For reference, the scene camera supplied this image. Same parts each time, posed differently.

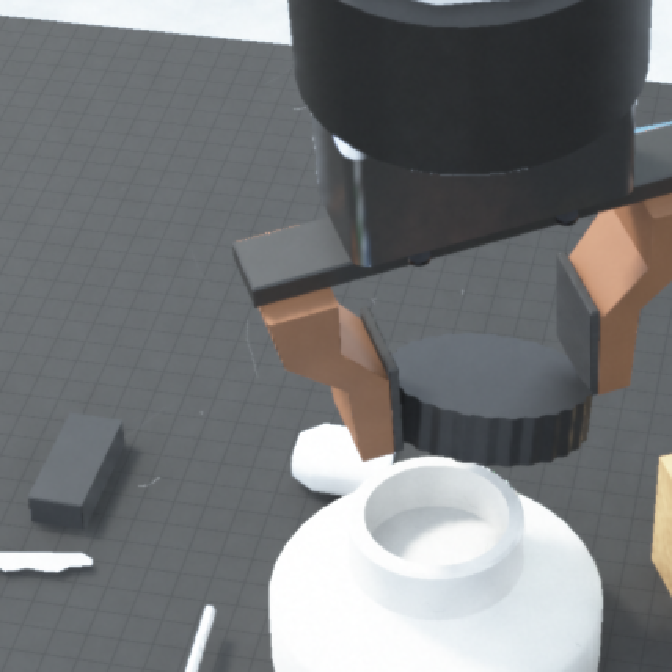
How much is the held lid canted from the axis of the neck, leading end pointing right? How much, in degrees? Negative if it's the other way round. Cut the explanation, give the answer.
-5
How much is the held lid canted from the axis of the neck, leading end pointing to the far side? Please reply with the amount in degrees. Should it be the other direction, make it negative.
-16
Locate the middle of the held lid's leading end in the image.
(484, 421)
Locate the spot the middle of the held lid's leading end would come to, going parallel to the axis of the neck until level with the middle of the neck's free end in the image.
(483, 487)
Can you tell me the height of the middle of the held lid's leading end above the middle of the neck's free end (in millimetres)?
22

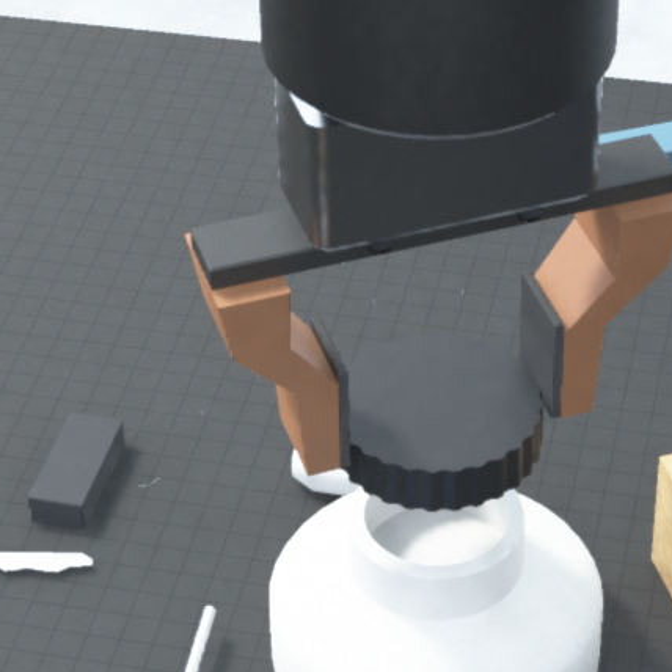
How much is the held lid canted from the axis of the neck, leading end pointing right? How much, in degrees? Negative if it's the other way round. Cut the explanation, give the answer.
0
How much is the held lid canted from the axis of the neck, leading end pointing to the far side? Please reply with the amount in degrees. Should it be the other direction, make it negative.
0
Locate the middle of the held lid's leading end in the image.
(436, 439)
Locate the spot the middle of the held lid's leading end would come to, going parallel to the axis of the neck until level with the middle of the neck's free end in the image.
(436, 514)
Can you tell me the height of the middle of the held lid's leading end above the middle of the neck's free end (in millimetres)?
24

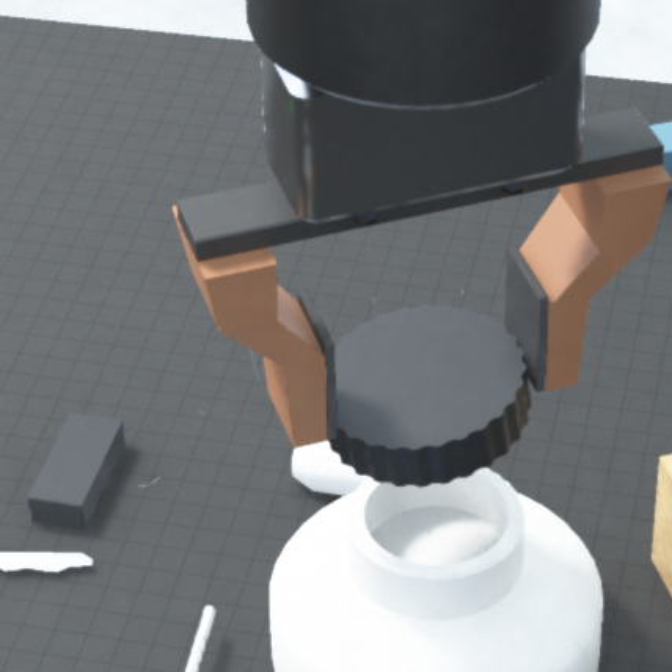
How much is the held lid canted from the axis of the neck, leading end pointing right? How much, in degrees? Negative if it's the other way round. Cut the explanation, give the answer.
8
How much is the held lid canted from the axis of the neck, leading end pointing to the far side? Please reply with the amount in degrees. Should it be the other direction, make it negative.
3
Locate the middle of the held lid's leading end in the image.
(426, 412)
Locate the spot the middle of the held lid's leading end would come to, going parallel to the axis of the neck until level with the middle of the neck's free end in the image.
(426, 496)
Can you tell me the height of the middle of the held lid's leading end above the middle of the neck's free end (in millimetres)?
27

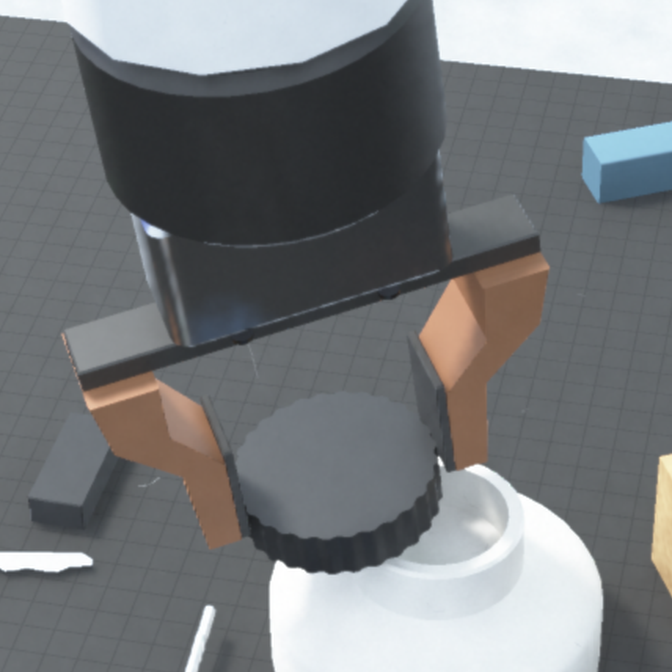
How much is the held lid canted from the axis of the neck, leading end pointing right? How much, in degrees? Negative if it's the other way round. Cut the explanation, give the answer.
6
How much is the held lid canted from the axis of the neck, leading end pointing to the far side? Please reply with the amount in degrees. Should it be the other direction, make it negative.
3
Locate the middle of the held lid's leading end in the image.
(340, 498)
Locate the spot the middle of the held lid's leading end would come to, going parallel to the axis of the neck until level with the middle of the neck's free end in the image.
(341, 507)
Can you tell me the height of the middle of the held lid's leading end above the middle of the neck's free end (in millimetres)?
3

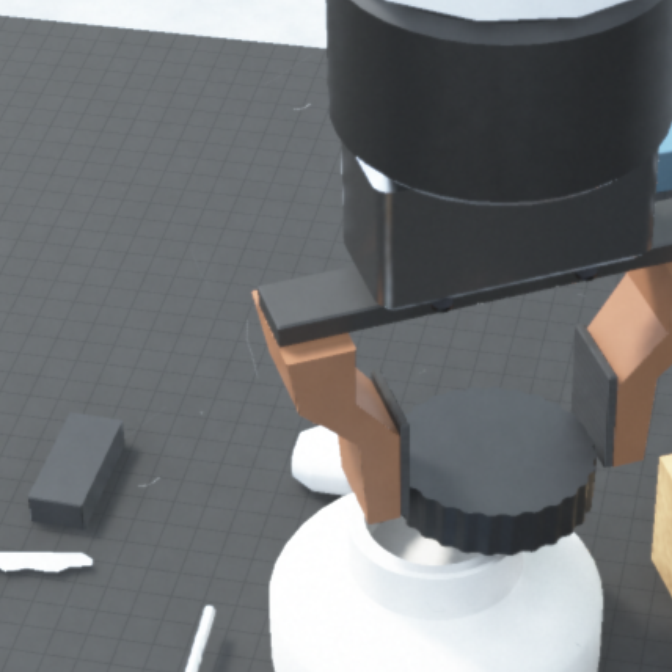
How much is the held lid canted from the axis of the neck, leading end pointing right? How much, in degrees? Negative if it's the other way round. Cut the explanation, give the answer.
-2
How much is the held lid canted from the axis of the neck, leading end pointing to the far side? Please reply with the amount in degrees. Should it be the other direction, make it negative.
-3
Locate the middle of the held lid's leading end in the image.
(490, 488)
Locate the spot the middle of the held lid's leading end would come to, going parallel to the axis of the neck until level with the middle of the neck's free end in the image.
(490, 500)
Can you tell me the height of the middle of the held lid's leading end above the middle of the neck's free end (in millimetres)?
4

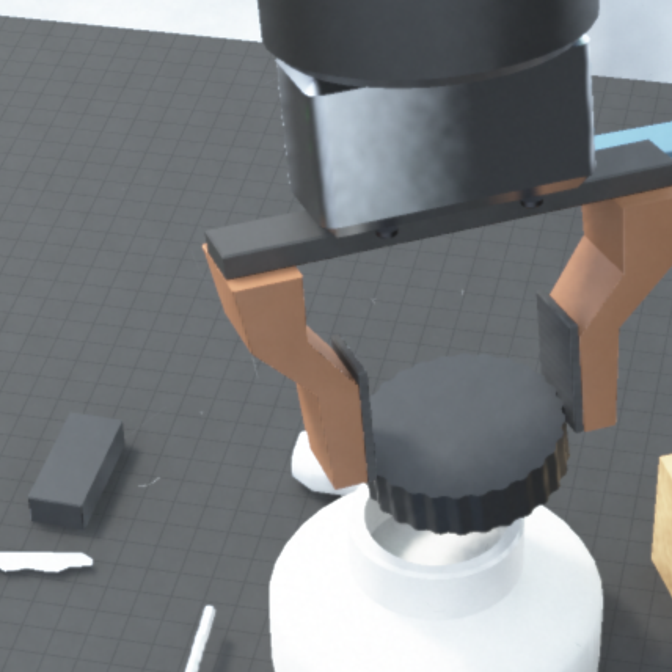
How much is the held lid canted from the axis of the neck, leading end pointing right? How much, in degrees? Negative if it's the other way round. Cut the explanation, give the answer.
6
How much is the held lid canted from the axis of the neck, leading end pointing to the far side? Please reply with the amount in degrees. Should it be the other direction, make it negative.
2
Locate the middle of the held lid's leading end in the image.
(465, 460)
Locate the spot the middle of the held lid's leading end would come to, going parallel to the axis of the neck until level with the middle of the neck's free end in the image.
(464, 507)
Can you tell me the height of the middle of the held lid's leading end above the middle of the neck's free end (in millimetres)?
15

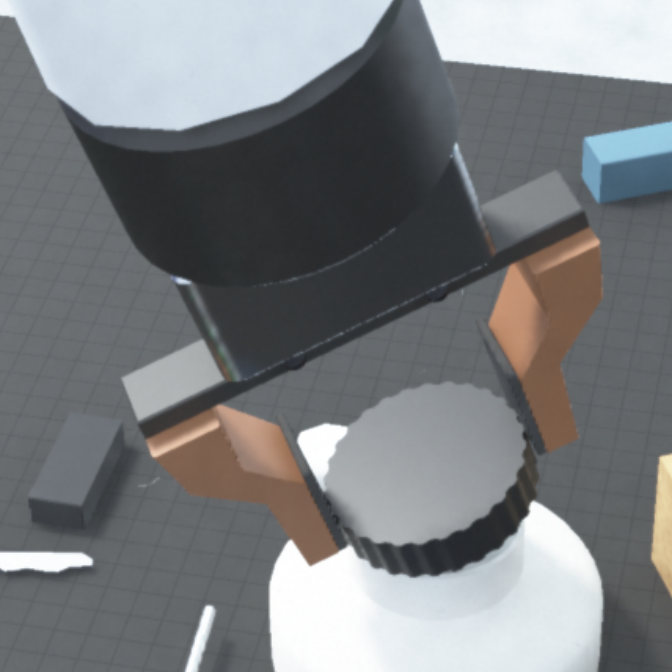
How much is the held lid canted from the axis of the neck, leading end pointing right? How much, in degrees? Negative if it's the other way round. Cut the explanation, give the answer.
16
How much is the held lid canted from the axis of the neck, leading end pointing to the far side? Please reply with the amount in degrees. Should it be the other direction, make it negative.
7
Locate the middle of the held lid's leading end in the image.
(438, 494)
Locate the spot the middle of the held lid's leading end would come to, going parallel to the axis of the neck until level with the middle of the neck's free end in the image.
(438, 524)
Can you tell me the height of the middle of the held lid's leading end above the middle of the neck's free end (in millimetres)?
10

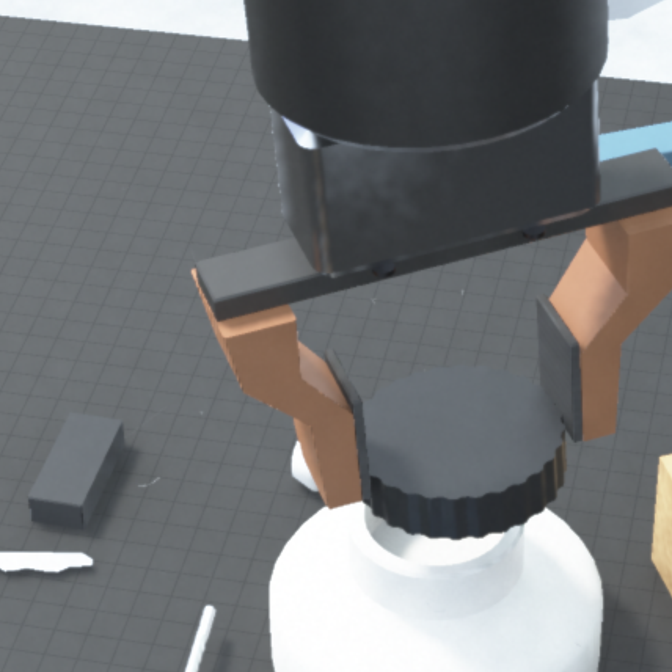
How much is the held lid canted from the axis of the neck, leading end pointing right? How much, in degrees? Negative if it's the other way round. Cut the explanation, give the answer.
4
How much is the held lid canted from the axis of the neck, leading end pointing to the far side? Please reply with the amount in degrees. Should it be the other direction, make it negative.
-3
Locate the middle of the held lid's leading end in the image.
(460, 470)
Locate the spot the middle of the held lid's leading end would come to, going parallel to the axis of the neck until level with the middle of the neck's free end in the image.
(459, 539)
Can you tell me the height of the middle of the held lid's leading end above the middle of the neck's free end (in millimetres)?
22
